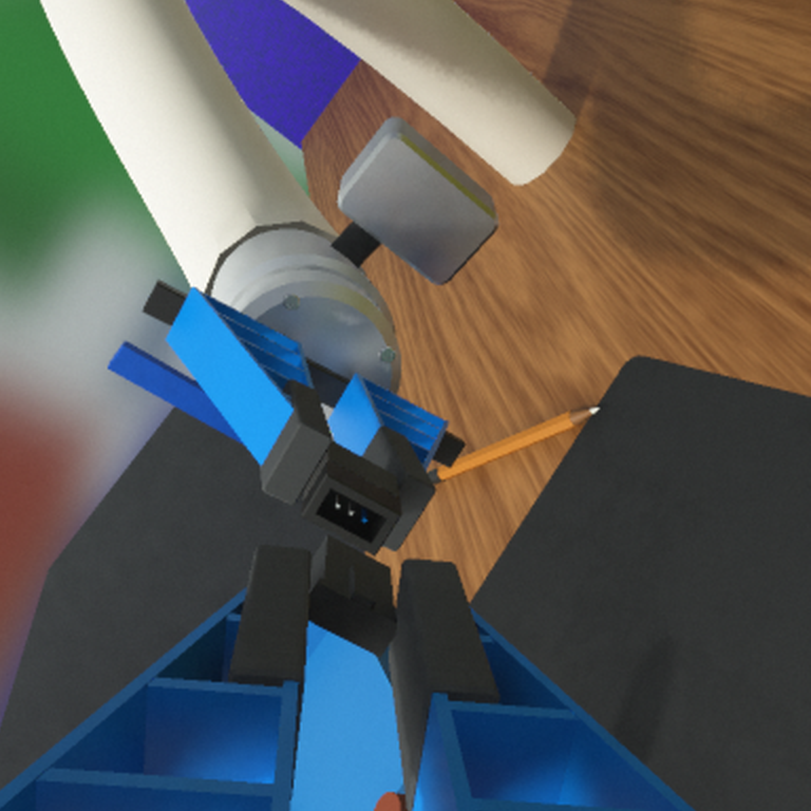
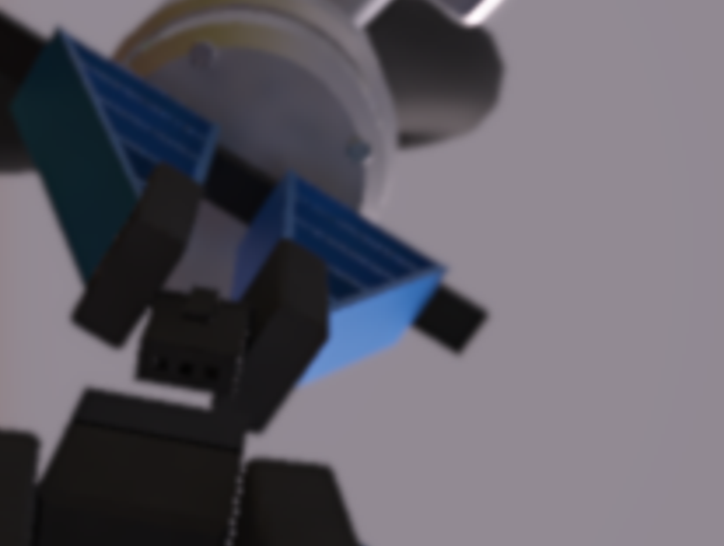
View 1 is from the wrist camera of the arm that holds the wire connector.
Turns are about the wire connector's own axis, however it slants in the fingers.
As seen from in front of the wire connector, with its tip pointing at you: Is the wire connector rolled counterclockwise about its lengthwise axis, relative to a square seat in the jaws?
Yes

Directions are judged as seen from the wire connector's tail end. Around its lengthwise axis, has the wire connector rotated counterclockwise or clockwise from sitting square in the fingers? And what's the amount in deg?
Clockwise, 23.6 degrees

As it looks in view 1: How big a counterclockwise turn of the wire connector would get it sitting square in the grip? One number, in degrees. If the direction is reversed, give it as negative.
23.6

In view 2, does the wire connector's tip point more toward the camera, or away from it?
Toward

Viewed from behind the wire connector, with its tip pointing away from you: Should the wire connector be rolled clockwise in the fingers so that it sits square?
No
